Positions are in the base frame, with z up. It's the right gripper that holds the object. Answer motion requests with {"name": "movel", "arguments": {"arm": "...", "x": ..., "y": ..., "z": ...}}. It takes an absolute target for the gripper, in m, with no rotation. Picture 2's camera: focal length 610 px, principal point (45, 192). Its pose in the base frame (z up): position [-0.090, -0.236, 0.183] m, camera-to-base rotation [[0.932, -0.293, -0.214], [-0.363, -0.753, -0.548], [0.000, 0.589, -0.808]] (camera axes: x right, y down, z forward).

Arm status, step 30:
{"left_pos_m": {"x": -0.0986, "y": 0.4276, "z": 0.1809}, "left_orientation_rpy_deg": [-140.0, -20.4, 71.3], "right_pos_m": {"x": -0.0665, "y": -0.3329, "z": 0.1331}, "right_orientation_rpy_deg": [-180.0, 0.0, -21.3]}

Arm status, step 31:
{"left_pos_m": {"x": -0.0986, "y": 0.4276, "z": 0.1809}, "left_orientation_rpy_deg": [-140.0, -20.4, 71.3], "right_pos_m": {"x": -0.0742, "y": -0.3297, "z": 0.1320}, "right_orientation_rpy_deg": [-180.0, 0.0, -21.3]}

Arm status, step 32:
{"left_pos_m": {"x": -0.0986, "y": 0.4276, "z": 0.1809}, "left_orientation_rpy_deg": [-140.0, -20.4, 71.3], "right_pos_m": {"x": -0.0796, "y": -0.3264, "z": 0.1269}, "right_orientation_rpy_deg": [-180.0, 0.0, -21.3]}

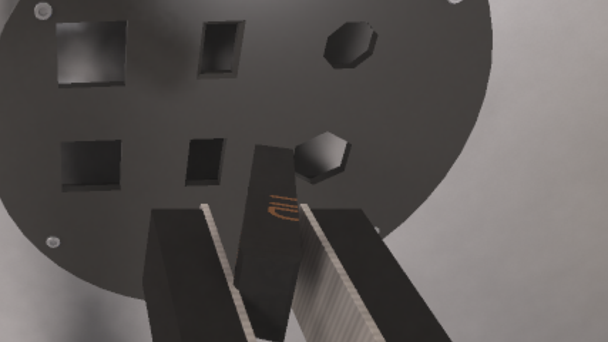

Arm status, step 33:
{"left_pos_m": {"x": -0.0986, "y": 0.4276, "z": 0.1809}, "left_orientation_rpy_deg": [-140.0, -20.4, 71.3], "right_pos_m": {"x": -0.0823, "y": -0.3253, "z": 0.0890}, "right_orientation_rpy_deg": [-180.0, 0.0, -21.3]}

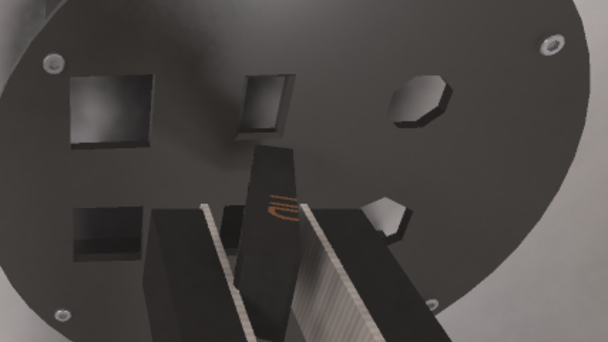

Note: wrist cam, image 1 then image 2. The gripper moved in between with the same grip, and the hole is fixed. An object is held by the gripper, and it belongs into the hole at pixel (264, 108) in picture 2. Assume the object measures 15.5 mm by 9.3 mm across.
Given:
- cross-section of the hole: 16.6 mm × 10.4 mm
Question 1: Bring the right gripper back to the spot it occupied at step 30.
{"name": "movel", "arguments": {"arm": "right", "x": -0.0665, "y": -0.3329, "z": 0.1331}}
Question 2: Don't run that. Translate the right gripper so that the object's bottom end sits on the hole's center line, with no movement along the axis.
{"name": "movel", "arguments": {"arm": "right", "x": -0.0783, "y": -0.3114, "z": 0.0890}}
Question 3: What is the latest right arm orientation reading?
[-180.0, 0.0, -21.3]
